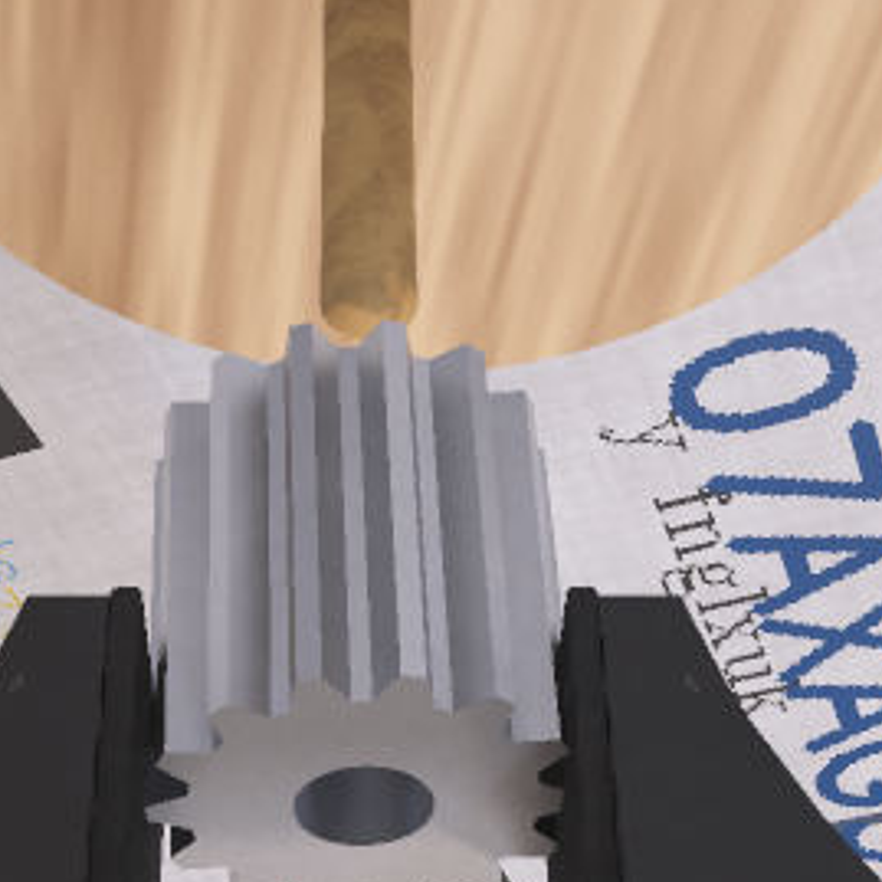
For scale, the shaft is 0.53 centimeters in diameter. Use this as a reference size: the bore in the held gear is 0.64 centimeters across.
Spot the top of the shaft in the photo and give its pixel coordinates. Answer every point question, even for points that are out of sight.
x=368, y=309
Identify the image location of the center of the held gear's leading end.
x=350, y=462
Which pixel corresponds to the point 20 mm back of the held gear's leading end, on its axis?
x=363, y=790
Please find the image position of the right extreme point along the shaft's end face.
x=417, y=309
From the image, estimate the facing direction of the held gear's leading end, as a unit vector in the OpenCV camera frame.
[-0.03, -0.82, 0.57]
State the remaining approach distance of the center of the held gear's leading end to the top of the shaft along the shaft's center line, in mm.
12.9 mm
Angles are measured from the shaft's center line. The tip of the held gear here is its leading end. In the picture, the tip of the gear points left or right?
left
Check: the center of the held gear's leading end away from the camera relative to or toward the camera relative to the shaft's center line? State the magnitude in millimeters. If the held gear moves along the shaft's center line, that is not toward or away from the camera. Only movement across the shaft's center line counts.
toward, 1.8 mm
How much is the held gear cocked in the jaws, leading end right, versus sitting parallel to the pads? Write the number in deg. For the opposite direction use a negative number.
-2
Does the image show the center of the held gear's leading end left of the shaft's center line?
yes
